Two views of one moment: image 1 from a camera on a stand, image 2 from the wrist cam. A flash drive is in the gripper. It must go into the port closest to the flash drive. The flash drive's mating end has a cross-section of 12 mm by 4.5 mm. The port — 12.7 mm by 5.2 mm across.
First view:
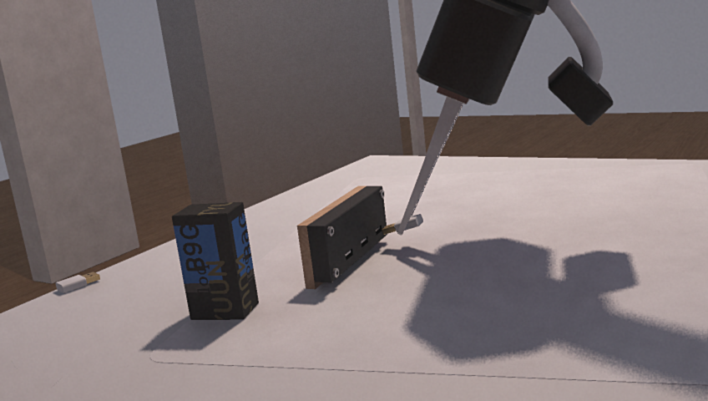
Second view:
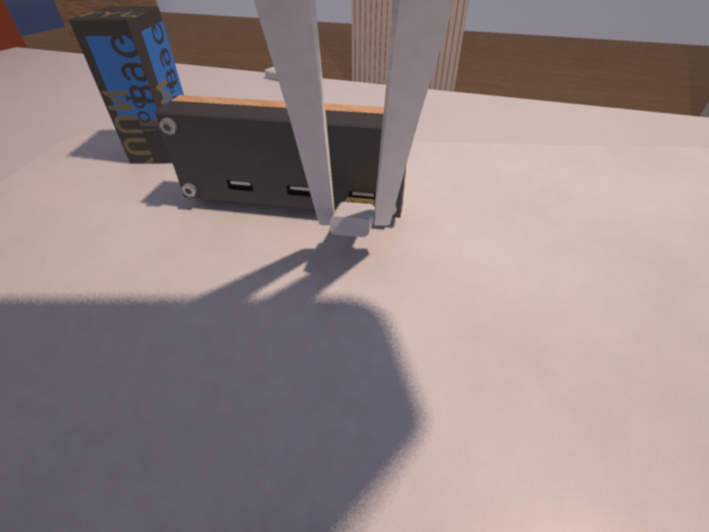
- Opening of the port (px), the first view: (378, 230)
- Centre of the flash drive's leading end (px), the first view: (384, 230)
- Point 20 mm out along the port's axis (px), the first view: (401, 230)
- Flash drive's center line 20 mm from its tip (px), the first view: (406, 223)
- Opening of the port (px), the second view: (362, 196)
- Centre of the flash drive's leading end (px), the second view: (360, 203)
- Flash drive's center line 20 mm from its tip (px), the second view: (353, 217)
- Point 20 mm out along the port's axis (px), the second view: (355, 222)
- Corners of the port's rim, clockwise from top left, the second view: (348, 190), (376, 193), (376, 203), (349, 200)
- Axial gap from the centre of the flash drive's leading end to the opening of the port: 5.4 mm
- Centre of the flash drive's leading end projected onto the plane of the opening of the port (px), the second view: (362, 196)
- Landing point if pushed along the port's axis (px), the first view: (378, 230)

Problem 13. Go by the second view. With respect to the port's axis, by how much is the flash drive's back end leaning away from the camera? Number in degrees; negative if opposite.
-16

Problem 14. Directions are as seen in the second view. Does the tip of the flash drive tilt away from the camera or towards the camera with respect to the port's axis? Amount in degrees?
16° away
